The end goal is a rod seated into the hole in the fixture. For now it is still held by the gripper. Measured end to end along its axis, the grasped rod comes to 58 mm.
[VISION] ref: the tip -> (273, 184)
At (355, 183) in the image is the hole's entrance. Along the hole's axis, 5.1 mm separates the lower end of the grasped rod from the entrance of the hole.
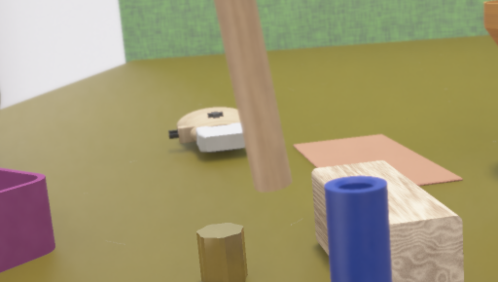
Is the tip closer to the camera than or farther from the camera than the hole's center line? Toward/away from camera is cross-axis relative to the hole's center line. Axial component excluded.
closer
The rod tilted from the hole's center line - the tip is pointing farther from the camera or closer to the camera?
farther
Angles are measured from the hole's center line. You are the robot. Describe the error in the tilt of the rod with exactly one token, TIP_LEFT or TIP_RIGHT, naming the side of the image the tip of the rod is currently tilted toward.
TIP_RIGHT
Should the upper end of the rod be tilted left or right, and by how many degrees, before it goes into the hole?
Right, 6 degrees
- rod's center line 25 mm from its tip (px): (241, 29)
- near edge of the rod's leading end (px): (272, 191)
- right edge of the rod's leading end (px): (292, 181)
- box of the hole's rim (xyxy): [337, 179, 373, 188]
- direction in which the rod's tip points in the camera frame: [0.19, 0.94, 0.30]
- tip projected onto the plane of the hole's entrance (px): (275, 214)
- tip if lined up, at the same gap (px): (354, 156)
